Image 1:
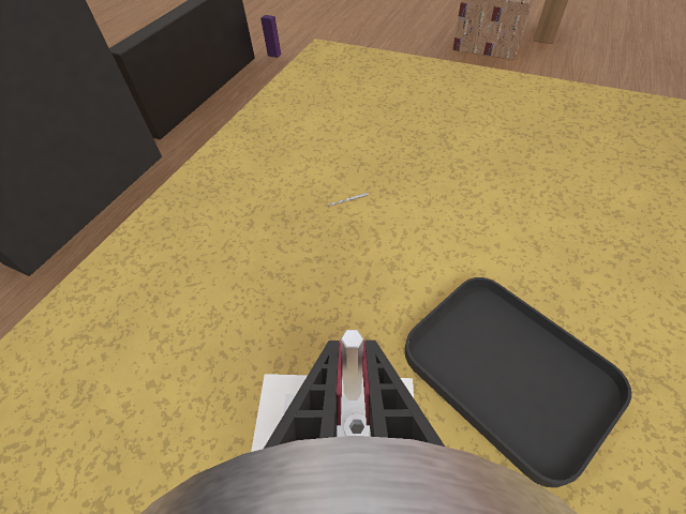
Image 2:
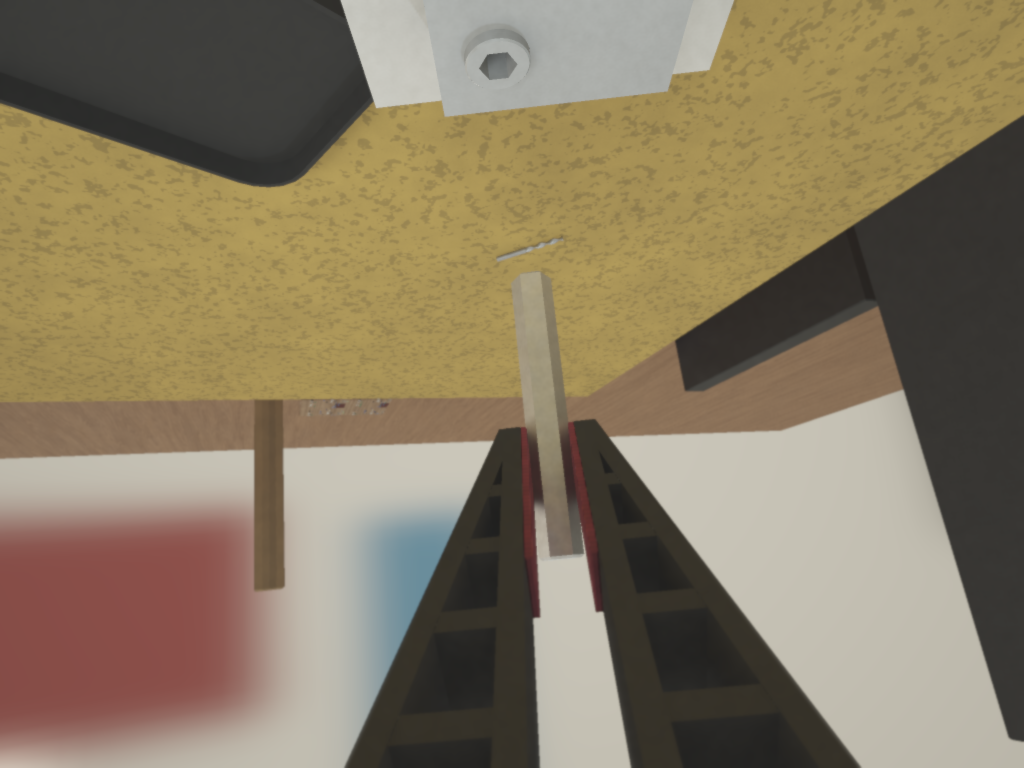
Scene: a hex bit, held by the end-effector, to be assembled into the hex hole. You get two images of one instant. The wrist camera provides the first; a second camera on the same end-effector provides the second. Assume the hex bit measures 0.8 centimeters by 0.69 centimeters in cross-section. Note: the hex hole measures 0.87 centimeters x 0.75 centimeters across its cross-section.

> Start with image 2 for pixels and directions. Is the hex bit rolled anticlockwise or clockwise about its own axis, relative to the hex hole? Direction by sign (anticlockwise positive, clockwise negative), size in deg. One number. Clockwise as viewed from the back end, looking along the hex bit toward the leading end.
3
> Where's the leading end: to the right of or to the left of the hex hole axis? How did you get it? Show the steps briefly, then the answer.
Leading end at (530, 278), hex hole at (498, 66)
Gap along the axis ≈ 52.5 mm
Pushed straight in, it lands at (502, 65)
Its miss has a component of 4.0 px to the right
Scale that way ≈ 4.49 px/mm
Offset = 4.0 / 4.49 = 0.9 mm
Final answer: Right
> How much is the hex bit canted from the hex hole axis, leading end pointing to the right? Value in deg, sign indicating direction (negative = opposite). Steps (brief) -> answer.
Leading end at (530, 278)
50 mm back along its center line: (559, 534)
If it were straight, that would be at (564, 533)
The difference has a component of 5.8 px to the left
At about 5.65 px/mm, that's 5.8 / 5.65 = 1.0 mm
Its back end leans asin(1.0 / 50) = 1° that way, so its leading end points to the right
Final answer: 1
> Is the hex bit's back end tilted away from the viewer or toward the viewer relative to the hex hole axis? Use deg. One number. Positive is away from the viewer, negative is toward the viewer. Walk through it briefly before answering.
If it were straight, the hex bit would be seen about 64° from end-on
It's seen about 64° from end-on
Its back end leans 64 - 64 = 0°
Final answer: 0
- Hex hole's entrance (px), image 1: (356, 426)
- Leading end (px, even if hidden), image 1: (352, 393)
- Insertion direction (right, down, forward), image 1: [0.04, 0.61, 0.79]
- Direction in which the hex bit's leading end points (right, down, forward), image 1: [0.02, 0.61, 0.79]
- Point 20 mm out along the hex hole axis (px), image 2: (508, 141)
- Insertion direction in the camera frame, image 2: [-0.11, -0.95, 0.29]
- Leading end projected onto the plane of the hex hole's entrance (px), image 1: (355, 426)
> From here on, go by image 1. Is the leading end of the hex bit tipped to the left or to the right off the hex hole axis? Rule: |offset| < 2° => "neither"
neither
